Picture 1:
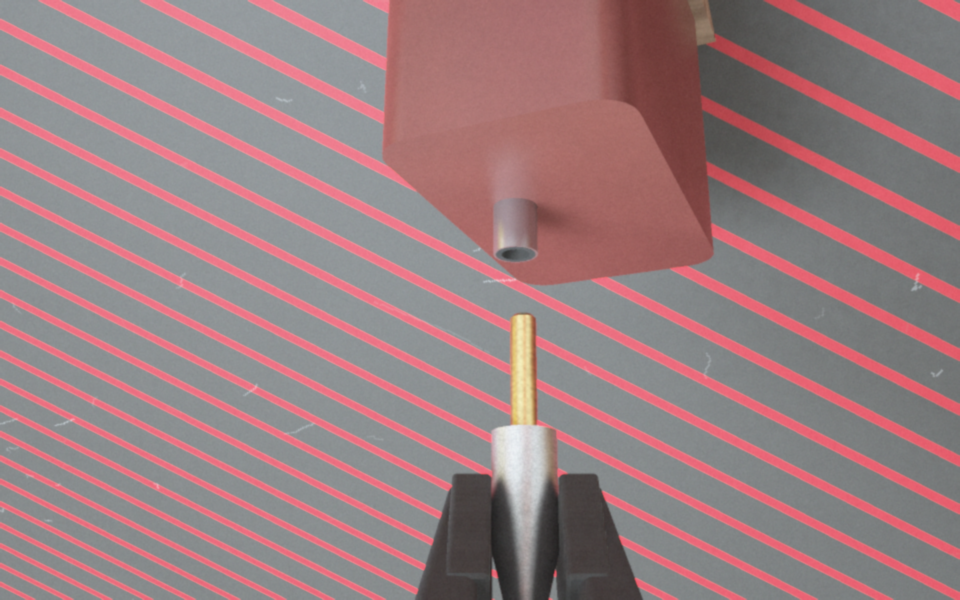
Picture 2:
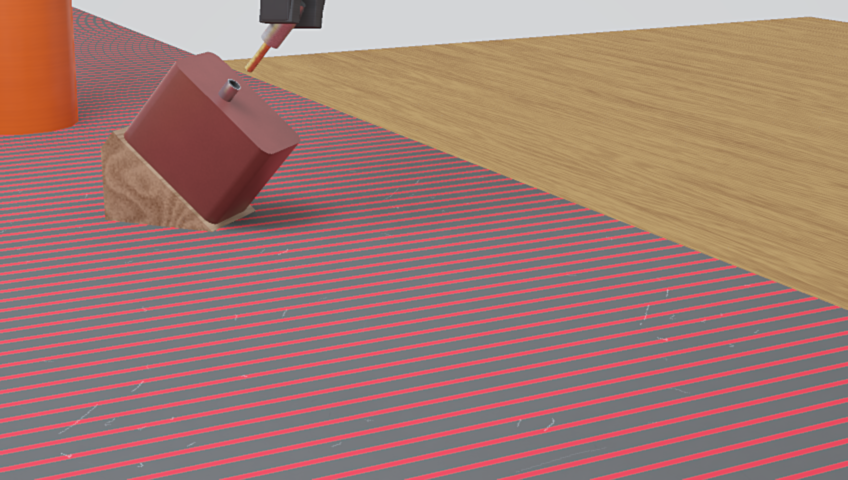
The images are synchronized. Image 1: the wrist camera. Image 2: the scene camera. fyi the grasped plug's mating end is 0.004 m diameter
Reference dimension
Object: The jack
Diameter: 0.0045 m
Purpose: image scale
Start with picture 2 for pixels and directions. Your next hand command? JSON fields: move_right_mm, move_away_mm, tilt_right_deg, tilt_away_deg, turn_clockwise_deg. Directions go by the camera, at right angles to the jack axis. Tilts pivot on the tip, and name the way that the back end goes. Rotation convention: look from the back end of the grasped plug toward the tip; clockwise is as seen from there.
{"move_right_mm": -1.3, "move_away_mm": -0.3, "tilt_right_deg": 0, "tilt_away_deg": 0, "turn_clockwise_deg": 0}
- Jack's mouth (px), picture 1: (515, 254)
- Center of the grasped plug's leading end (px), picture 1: (523, 315)
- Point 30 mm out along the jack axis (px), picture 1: (517, 446)
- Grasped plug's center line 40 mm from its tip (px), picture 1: (525, 588)
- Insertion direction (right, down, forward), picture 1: [0.01, -0.94, 0.33]
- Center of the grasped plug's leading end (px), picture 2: (248, 70)
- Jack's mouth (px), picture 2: (234, 84)
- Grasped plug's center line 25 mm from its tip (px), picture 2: (278, 30)
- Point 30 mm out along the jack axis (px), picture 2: (270, 36)
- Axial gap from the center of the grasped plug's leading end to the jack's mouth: 9.7 mm
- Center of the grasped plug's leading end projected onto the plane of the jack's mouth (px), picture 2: (236, 85)
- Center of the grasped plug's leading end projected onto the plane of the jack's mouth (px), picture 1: (522, 256)
